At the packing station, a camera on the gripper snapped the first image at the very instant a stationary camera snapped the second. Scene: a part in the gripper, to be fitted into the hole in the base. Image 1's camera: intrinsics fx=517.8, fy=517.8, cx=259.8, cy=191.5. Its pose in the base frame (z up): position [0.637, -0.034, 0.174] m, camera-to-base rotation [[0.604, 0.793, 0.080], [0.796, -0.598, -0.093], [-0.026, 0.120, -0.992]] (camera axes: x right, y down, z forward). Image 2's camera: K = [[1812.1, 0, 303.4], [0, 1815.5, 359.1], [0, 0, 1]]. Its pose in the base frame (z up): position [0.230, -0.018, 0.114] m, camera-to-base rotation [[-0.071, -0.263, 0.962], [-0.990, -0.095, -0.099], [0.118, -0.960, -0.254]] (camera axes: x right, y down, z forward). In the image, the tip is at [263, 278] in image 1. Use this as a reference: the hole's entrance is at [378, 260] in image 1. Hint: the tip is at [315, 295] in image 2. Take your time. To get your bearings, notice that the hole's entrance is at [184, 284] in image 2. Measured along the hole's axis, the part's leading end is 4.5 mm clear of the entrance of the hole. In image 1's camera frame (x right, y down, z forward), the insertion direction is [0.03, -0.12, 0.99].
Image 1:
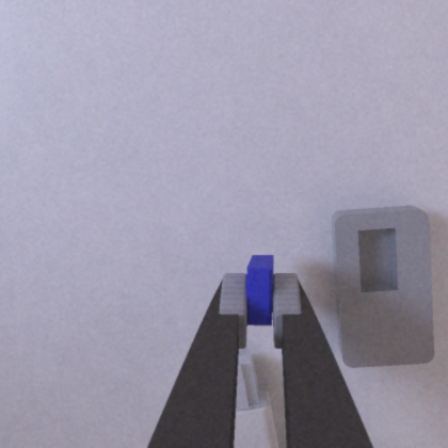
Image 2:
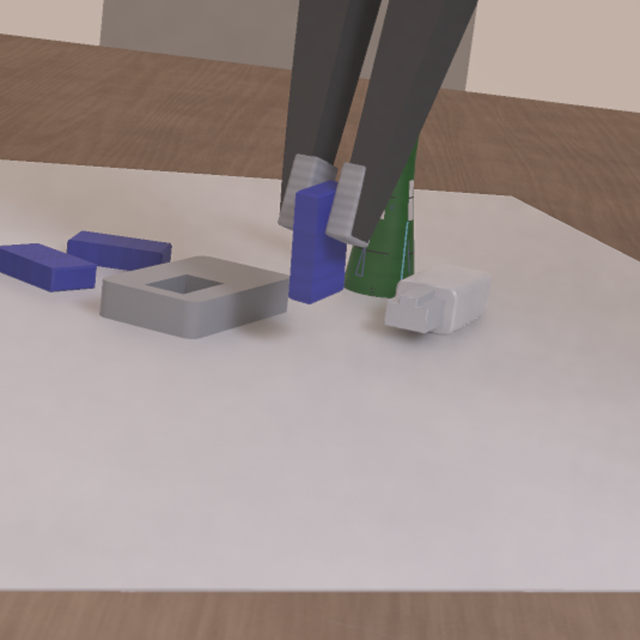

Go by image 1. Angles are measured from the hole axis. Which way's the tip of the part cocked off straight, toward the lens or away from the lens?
Away
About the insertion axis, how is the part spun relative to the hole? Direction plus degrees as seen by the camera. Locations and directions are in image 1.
CW 4.3°
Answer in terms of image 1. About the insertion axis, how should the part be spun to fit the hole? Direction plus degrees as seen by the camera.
CCW 4.3°
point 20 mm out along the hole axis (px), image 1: [392, 278]
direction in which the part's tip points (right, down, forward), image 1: [0.04, -0.01, 1.00]
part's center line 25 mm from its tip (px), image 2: [323, 199]
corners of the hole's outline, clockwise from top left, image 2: [144, 284], [186, 274], [224, 283], [183, 294]
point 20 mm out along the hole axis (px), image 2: [192, 208]
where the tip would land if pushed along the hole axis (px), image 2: [313, 313]
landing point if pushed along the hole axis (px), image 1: [263, 274]
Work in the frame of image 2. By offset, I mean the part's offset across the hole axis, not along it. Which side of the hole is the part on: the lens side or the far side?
the lens side
